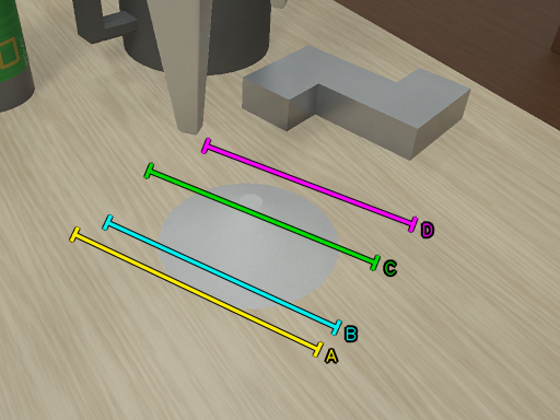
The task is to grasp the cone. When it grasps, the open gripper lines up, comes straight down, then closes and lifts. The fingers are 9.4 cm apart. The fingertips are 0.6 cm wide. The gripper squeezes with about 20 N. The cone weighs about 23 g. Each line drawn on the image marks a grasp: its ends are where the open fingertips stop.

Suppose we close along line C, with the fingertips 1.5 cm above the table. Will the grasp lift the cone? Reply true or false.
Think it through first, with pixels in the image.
Open fingertips: [148, 170] and [375, 262]
Way in: clear.
The fingers overlap it by 0.3 cm from their tips.
They meet a corner or a slope.
That's too steep for friction to hold.
Answer: false
